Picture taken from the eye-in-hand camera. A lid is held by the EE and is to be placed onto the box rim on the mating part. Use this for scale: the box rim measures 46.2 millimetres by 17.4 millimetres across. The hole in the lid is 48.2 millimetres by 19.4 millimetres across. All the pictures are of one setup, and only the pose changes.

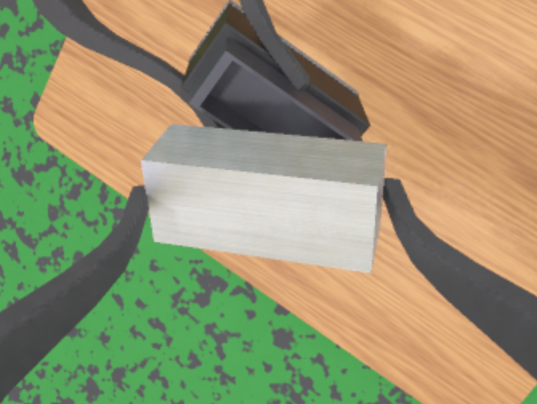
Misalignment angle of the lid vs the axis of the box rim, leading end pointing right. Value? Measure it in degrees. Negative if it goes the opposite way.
16.0
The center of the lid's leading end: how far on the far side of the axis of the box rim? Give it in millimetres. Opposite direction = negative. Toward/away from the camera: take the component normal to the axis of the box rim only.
3
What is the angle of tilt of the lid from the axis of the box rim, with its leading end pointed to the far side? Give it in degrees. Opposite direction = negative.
-4.6
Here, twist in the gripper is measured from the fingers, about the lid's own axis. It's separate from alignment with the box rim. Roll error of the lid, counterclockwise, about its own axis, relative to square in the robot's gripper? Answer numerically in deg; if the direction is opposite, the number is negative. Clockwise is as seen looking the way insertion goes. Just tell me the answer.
0.7
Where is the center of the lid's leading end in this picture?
(275, 174)
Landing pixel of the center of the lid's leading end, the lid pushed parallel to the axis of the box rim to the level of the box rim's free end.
(273, 137)
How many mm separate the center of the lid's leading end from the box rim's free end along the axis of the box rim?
22 mm

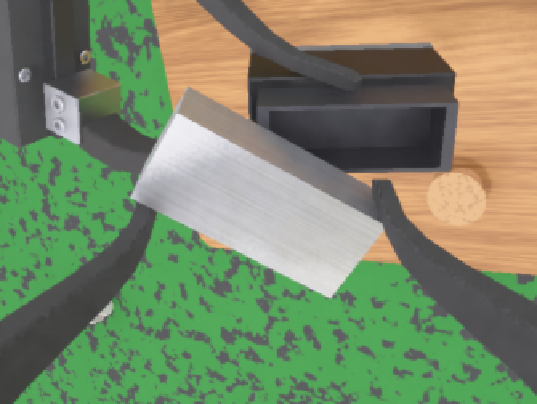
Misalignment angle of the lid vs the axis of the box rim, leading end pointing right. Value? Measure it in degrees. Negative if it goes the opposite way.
0.3
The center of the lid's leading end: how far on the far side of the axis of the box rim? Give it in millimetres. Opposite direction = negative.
6
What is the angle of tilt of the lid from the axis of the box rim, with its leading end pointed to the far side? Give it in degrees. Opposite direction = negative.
-0.7
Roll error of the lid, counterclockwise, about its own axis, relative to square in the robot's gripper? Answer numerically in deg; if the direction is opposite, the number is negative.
-31.9
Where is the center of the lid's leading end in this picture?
(260, 175)
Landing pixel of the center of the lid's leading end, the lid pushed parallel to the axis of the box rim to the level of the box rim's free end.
(260, 173)
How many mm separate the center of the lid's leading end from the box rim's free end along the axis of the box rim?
1 mm

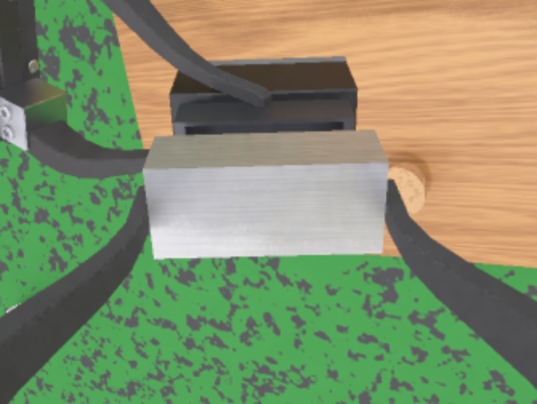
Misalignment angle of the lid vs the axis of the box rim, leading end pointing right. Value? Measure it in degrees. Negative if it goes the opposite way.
0.0
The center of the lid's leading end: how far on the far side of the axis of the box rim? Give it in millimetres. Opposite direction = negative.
0
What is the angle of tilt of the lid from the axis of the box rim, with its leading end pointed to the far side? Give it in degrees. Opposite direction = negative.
0.0
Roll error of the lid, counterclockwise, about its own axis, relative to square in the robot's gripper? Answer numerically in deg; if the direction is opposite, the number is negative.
0.0
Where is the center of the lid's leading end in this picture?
(265, 175)
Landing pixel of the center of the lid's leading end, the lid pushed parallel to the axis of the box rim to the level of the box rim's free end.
(264, 151)
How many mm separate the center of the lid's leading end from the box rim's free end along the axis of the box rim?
14 mm

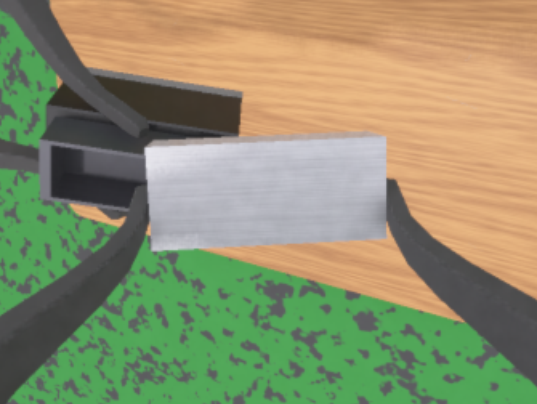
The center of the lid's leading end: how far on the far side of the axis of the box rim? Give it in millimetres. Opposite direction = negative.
-11
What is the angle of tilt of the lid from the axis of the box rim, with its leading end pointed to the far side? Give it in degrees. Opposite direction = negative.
21.7
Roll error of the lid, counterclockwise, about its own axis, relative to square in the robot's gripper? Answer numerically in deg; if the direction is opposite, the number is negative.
0.6
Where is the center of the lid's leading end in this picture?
(262, 181)
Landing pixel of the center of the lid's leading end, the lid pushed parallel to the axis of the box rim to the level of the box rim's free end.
(262, 170)
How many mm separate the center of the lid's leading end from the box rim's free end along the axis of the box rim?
6 mm
